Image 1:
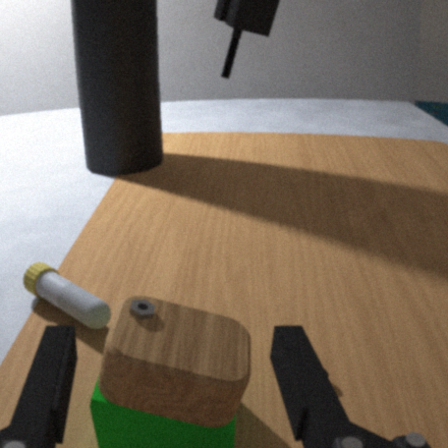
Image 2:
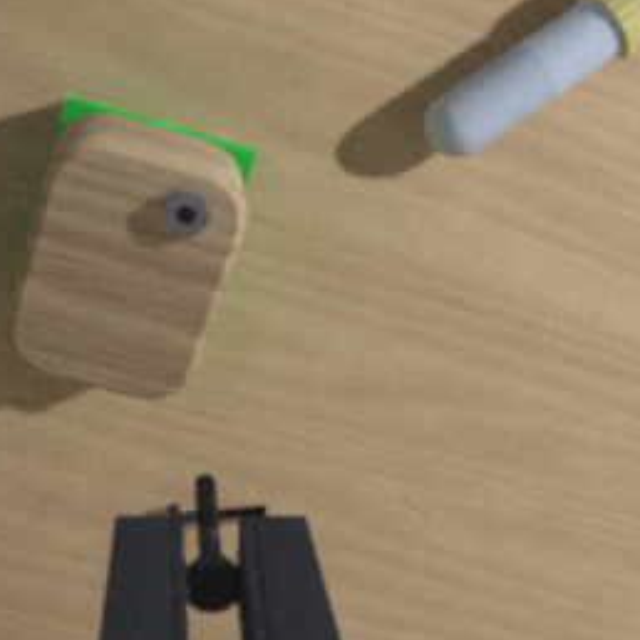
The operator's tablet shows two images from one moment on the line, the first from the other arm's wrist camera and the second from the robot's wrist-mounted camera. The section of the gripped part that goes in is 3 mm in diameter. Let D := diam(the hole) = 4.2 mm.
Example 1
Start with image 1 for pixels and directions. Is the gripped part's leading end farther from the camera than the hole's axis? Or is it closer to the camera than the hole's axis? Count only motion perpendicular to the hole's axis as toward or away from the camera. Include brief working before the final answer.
Image 1: tip at (225, 77), hole at (142, 306)
Image 2: tip at (204, 482), hole at (185, 215)
Let g be the gap along the axis, d the offset away from image 1's camera, and s the offset to the right in image 1
s ≈ 7.5 mm
In image 1 it looks 74.3 mm out along the axis: 0.82 g + 0.58 d - 0.01 s = 74.3
In image 2 it looks 0.1 mm across the axis (right is positive): 0.93 d - 0.36 s = 0.1
Solving: g = 88.6 mm, d = 3.0 mm
Answer: Farther
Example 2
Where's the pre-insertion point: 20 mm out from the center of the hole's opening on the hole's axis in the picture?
(153, 262)
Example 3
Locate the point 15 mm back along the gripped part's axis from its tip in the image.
(237, 32)
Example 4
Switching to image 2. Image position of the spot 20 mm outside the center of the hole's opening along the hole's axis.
(188, 250)
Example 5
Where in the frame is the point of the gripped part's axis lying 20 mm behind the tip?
(210, 566)
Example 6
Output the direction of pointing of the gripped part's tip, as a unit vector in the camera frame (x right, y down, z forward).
[-0.04, -0.49, 0.87]
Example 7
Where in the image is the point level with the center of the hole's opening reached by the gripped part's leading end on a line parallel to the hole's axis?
(188, 253)
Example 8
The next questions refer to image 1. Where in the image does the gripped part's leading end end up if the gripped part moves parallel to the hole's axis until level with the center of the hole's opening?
(163, 307)
